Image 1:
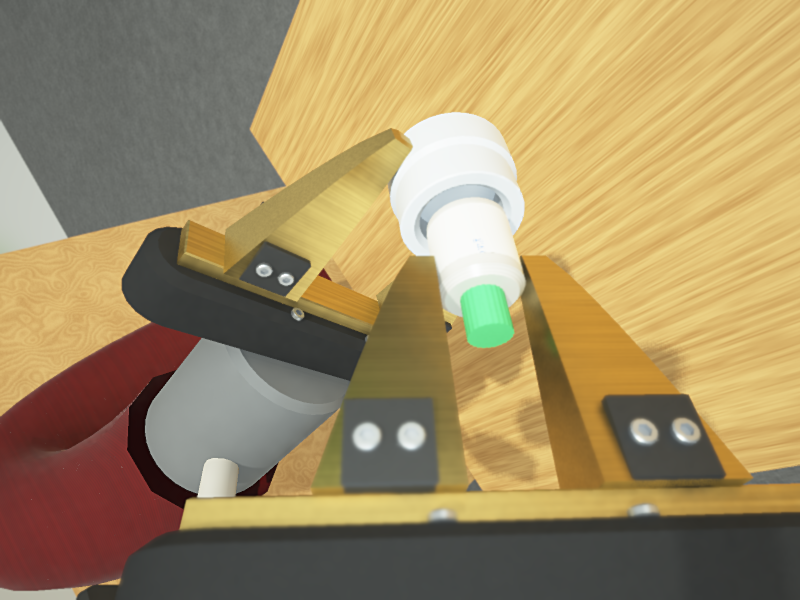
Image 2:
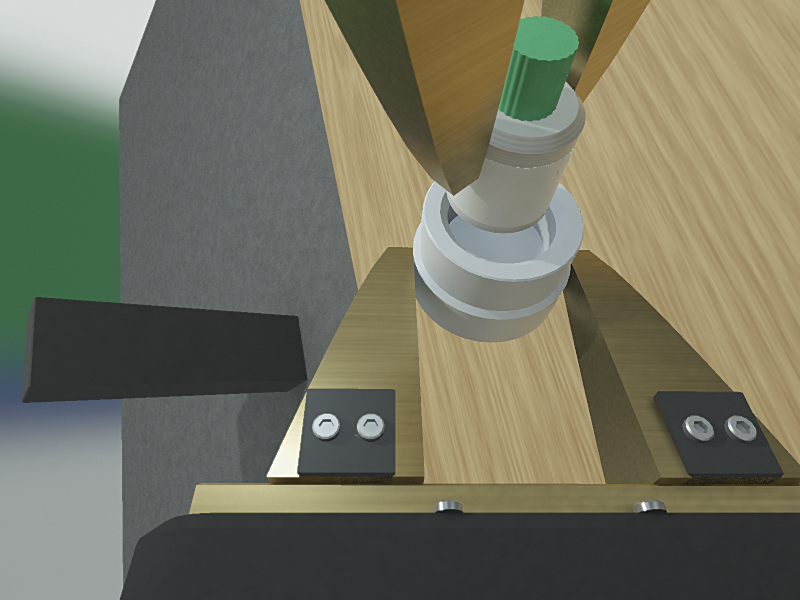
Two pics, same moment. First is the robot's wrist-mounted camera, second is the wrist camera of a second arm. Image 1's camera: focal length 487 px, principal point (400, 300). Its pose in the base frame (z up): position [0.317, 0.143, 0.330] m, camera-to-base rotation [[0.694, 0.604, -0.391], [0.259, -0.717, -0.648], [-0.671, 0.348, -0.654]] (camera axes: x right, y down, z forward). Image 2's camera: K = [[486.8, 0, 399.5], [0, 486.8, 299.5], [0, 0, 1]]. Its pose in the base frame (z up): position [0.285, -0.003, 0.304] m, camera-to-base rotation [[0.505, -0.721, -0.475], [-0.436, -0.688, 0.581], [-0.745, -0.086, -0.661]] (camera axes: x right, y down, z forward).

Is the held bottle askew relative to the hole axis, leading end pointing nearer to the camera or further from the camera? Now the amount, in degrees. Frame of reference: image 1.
1° nearer
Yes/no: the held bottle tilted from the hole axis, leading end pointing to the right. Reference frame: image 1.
yes
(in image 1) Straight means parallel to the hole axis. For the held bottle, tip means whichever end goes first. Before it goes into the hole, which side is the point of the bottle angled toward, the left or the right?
It's angled toward the right.
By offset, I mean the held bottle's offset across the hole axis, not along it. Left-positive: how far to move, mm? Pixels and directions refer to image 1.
0.8 mm
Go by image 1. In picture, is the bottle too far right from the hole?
Yes
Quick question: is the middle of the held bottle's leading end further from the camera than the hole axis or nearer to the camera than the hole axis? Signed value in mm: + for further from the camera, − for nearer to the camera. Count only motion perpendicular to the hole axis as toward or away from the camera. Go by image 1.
-3.0
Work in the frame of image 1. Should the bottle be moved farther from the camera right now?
Yes
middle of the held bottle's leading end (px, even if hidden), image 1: (465, 222)
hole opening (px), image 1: (462, 223)
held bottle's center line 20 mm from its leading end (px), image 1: (477, 275)
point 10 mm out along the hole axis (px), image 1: (469, 246)
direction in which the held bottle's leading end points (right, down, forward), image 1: [-0.08, -0.81, 0.58]
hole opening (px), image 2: (503, 213)
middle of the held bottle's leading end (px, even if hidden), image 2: (496, 197)
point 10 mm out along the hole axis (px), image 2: (513, 183)
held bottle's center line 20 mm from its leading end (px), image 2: (515, 130)
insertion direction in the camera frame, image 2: [-0.03, 0.53, 0.85]
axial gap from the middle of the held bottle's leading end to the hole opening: 3.2 mm
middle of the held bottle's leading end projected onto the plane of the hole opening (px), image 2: (493, 206)
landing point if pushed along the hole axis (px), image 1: (463, 215)
